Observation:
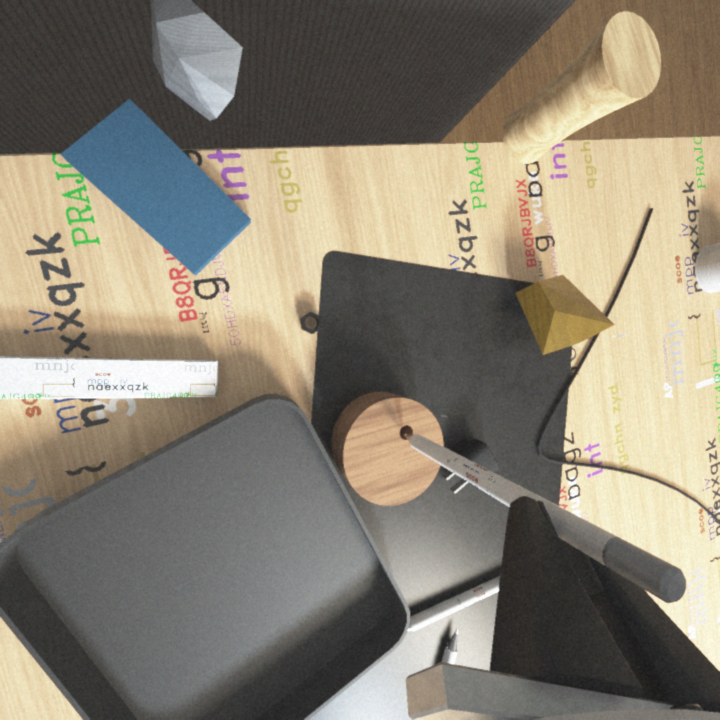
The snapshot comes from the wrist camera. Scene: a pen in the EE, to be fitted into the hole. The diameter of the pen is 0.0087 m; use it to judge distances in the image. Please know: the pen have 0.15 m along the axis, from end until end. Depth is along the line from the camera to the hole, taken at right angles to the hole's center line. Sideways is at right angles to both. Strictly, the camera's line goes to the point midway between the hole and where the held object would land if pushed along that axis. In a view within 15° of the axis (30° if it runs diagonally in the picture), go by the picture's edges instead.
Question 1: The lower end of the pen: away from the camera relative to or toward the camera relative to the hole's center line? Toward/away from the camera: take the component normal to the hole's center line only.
toward
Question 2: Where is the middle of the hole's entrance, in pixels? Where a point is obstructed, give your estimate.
(406, 432)
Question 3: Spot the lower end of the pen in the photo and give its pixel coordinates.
(404, 434)
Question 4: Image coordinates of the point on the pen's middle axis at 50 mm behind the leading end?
(447, 458)
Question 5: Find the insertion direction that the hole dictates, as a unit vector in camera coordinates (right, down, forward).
[-0.31, -0.04, 0.95]
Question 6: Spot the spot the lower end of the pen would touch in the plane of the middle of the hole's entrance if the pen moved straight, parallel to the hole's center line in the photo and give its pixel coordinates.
(403, 433)
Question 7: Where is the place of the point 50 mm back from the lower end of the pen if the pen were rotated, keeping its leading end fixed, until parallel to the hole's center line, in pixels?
(447, 458)
